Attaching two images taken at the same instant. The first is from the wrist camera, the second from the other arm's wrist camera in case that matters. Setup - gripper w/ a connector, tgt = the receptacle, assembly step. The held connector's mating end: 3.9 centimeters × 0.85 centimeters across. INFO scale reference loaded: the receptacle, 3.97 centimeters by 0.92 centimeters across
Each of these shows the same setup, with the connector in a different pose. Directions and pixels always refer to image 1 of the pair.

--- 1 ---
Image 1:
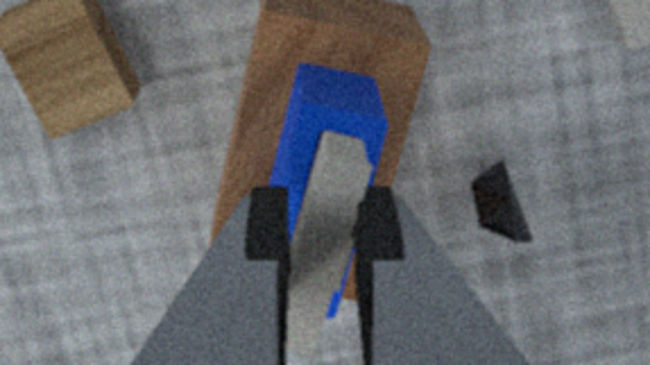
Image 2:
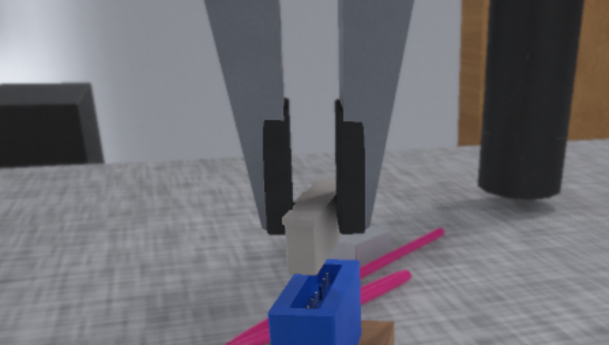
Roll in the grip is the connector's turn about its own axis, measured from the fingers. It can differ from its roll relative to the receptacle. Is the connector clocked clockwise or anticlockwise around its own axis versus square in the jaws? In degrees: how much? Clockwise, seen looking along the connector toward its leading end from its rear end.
Clockwise, 16°
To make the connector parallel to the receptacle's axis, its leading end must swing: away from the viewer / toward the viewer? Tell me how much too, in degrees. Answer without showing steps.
Toward, 3°
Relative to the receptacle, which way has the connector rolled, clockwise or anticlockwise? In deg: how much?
Clockwise, 3°
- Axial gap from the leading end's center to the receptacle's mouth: 13.0 mm

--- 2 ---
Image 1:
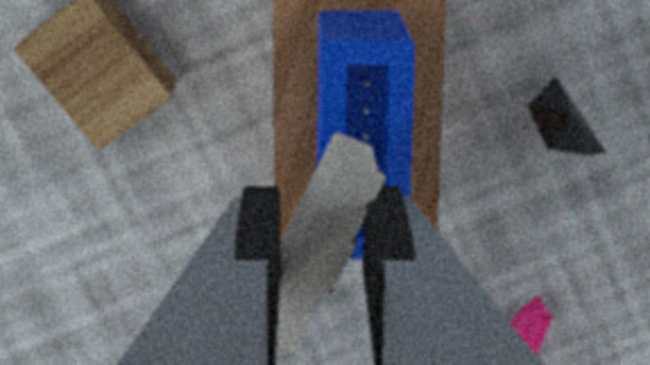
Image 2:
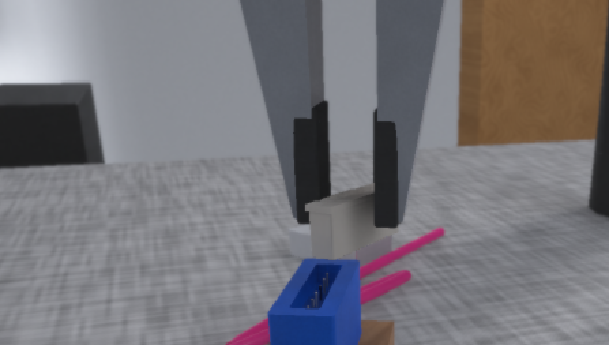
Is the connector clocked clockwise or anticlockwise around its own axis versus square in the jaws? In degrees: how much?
Clockwise, 25°
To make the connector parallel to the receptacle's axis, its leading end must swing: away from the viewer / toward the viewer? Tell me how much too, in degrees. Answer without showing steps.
Away, 2°
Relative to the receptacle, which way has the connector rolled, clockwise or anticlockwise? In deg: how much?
Clockwise, 25°
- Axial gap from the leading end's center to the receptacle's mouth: 10.7 mm

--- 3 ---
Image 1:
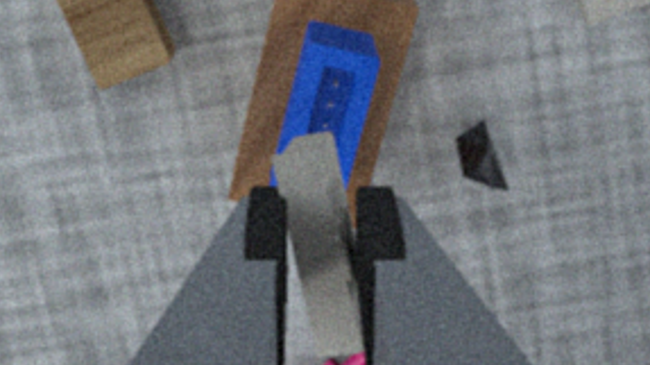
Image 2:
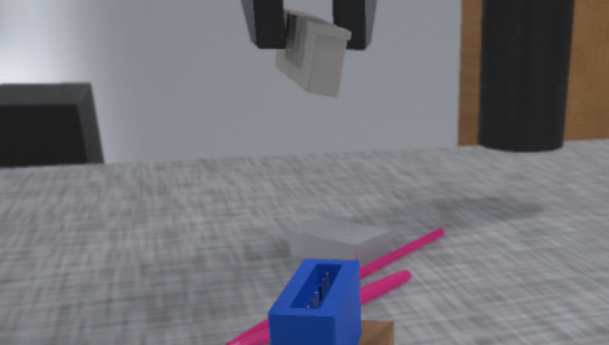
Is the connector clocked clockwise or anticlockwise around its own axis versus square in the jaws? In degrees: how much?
Anticlockwise, 13°
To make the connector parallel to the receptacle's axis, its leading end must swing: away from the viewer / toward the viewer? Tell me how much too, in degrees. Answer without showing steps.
Toward, 4°
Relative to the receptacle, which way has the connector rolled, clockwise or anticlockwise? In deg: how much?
Anticlockwise, 27°
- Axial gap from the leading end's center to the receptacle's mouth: 61.7 mm

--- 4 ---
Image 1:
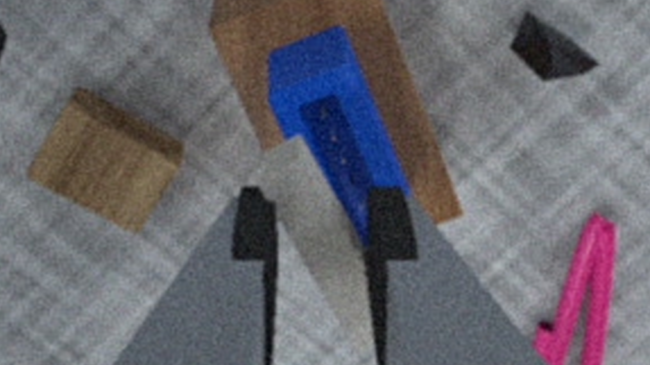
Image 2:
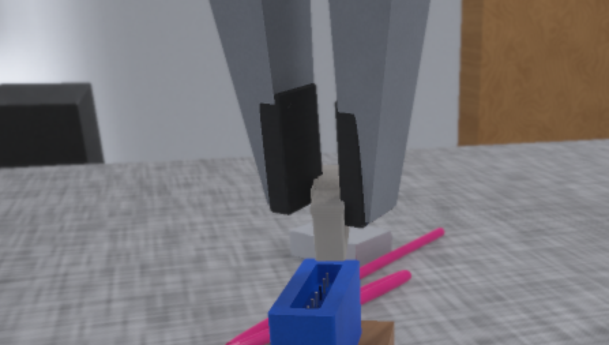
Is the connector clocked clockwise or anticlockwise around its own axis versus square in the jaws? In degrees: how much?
Anticlockwise, 28°
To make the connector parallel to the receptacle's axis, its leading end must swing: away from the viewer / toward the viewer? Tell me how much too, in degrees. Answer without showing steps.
Toward, 5°
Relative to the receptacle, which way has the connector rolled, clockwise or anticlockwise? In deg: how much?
Anticlockwise, 6°
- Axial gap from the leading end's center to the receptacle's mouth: 16.3 mm
